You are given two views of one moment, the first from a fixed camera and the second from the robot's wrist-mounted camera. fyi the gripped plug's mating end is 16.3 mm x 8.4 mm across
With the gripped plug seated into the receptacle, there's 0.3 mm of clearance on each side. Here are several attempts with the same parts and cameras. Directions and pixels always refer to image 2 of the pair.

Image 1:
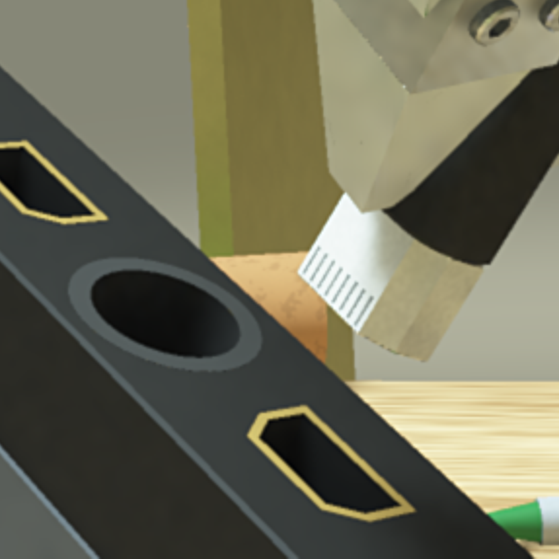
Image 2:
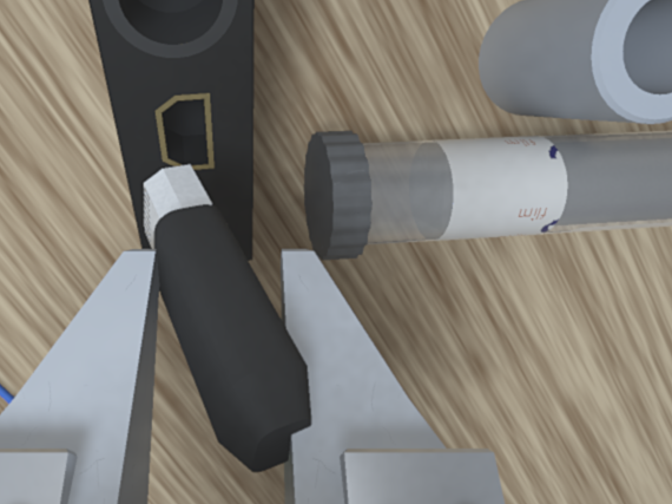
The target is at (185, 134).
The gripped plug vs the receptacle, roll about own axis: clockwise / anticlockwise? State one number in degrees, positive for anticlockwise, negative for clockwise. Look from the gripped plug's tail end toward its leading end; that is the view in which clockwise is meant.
-8

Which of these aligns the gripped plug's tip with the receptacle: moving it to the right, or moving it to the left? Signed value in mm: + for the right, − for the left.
5

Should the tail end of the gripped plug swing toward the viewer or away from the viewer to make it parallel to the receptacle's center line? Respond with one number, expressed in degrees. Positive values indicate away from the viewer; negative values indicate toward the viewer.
1

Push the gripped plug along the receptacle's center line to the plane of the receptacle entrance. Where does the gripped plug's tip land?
(164, 137)

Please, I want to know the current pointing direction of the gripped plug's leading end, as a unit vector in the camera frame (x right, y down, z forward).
[-0.40, -0.65, 0.65]

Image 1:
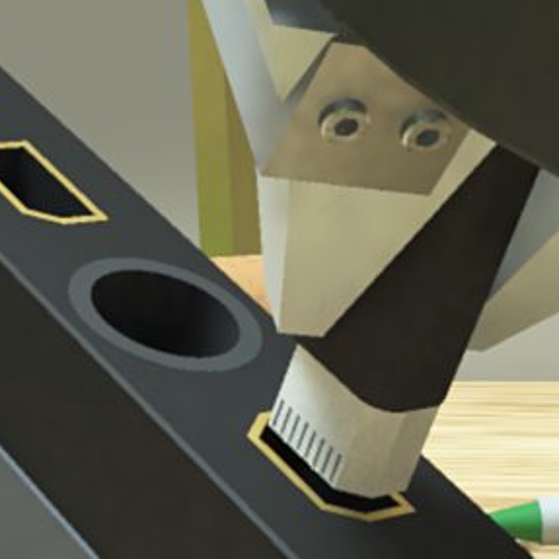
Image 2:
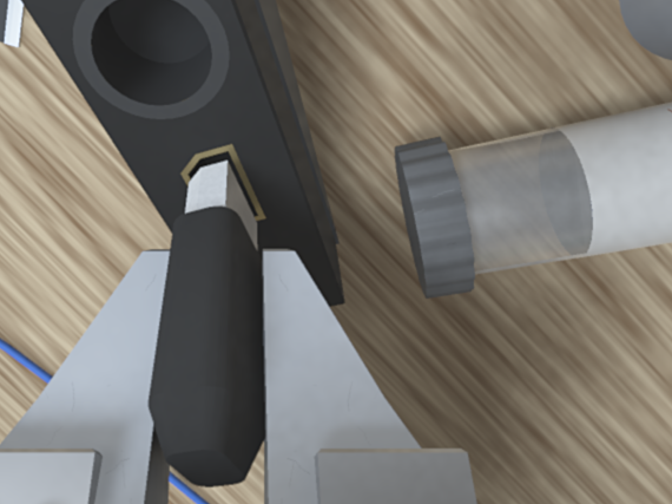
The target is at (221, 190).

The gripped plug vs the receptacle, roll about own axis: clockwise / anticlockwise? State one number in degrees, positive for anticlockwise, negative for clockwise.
0

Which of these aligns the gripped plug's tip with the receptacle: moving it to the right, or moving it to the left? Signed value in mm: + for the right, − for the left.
0

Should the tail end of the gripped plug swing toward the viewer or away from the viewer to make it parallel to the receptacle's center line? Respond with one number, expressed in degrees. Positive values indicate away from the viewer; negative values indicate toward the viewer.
0

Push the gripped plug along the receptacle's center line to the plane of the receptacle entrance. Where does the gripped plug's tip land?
(222, 191)

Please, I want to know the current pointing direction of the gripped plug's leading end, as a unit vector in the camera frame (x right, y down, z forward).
[0.00, -0.71, 0.71]

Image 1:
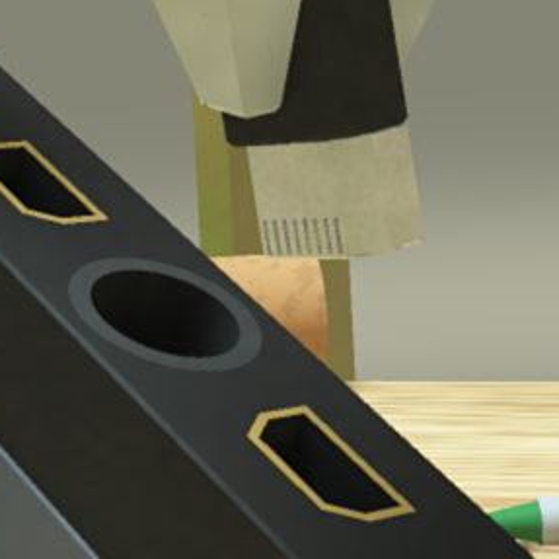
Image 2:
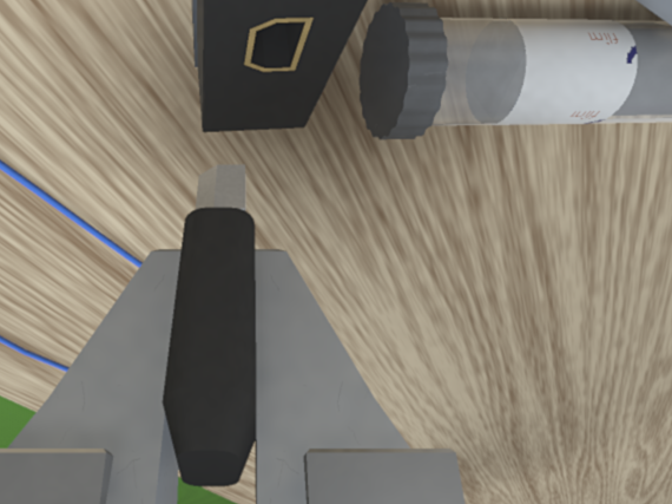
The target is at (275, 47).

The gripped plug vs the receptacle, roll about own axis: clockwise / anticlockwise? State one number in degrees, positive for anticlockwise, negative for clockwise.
4

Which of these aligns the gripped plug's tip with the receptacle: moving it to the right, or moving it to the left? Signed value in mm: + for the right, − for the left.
13

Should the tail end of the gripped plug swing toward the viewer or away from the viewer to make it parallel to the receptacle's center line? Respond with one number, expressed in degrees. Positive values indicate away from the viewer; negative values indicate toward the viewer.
33

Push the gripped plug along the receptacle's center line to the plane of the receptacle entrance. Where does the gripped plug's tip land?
(211, 53)

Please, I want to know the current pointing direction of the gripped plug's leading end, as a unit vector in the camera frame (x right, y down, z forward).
[0.00, -0.71, 0.71]

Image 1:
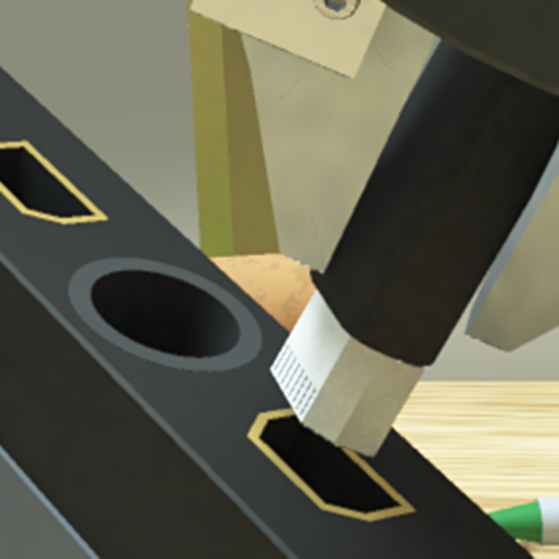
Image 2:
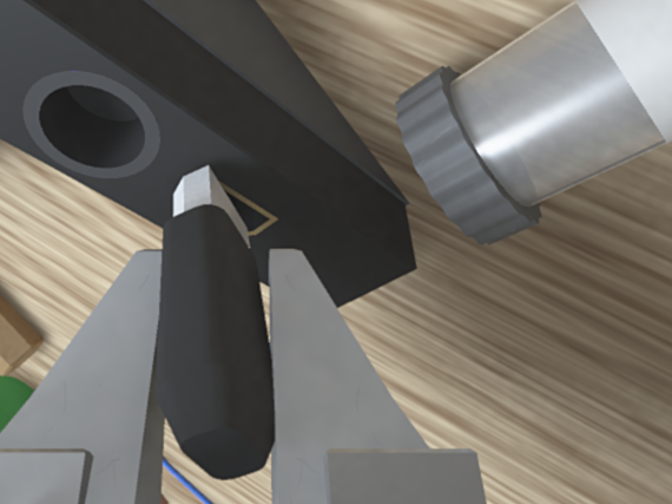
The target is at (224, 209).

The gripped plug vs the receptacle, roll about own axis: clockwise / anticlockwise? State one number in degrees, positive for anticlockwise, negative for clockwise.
-25

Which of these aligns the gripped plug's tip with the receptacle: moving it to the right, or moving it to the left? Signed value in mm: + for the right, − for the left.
3

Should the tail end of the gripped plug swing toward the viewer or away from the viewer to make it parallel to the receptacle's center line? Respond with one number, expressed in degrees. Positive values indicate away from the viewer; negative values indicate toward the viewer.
12

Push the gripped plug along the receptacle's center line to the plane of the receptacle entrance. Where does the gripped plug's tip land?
(210, 192)

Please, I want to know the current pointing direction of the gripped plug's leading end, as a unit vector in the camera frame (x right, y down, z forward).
[-0.10, -0.62, 0.78]

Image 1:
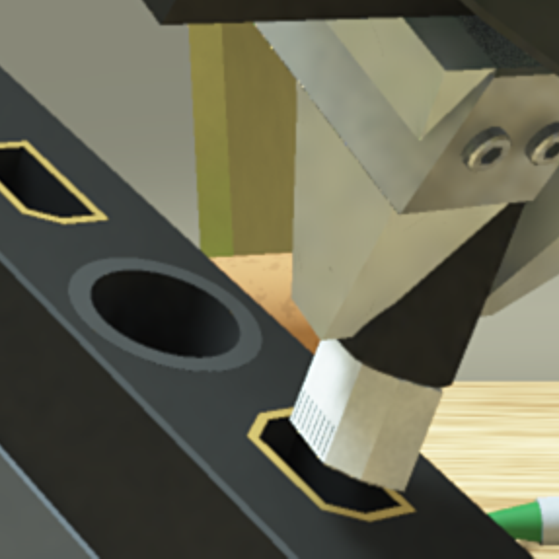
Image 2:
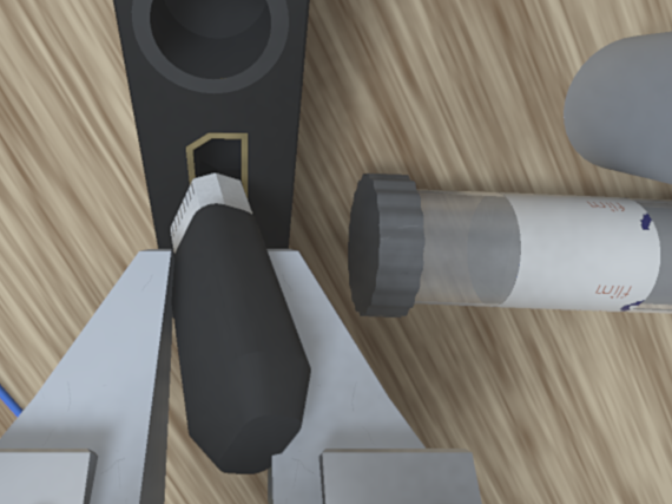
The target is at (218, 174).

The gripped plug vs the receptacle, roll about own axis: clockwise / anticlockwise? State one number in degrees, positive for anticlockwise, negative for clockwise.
-27

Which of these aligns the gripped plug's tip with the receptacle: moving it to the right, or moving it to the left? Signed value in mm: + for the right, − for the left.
3

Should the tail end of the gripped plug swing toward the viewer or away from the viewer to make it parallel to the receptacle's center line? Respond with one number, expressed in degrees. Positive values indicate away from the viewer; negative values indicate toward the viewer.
10

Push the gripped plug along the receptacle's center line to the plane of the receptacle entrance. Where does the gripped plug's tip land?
(203, 190)

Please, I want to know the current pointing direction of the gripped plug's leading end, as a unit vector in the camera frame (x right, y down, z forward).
[-0.21, -0.58, 0.78]
